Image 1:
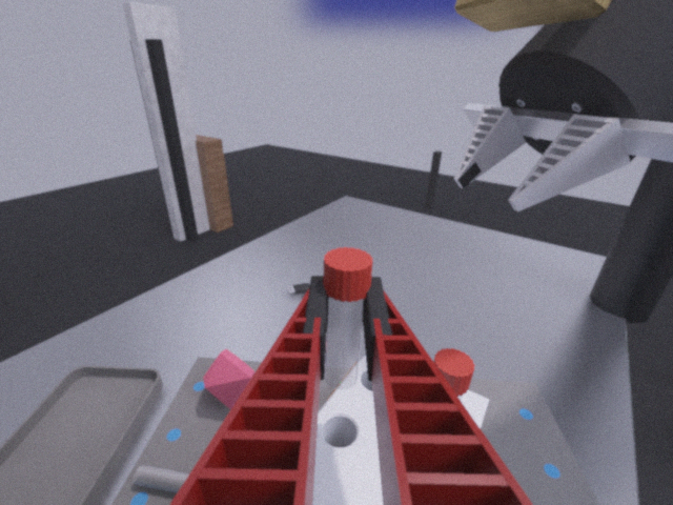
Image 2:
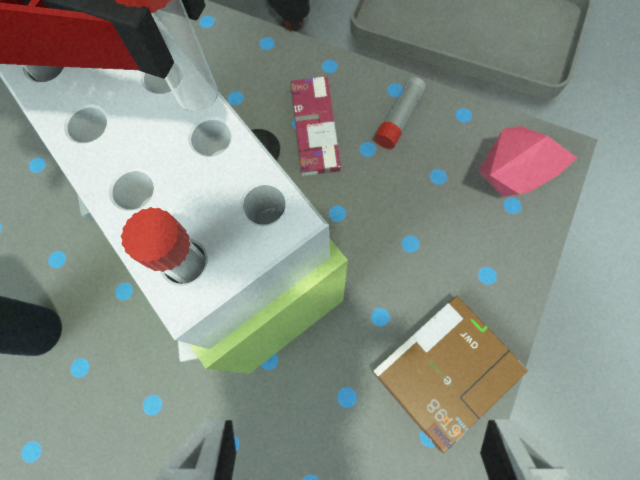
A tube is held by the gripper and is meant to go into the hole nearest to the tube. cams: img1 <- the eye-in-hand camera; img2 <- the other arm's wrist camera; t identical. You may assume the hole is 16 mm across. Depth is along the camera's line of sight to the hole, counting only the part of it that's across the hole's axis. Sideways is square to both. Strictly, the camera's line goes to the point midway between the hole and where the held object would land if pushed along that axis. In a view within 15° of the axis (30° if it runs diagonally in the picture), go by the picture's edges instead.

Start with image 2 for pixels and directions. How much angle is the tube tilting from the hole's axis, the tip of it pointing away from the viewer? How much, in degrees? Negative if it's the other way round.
1

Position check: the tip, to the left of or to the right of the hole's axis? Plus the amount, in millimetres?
2 mm right

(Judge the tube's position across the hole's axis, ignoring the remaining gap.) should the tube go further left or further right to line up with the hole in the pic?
further left

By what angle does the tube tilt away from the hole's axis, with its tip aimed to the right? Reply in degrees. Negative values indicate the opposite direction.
1

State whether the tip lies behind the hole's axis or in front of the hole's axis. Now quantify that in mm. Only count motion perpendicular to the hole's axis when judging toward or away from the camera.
2 mm in front

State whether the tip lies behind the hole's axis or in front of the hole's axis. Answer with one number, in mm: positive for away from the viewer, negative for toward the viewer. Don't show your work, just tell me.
-2
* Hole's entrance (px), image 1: (339, 429)
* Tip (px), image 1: (341, 378)
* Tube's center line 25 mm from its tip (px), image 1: (343, 332)
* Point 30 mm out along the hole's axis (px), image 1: (341, 383)
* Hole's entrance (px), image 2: (210, 136)
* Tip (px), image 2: (198, 95)
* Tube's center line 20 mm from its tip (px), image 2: (179, 55)
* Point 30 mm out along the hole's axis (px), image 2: (188, 91)
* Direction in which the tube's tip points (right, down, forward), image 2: [0.03, 0.29, 0.96]
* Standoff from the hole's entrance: 29 mm
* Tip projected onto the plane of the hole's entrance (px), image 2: (218, 138)
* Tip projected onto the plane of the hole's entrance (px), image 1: (339, 423)

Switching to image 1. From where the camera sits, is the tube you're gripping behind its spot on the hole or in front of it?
Behind

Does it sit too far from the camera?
Yes.

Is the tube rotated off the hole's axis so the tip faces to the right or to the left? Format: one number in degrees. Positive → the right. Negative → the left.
-1
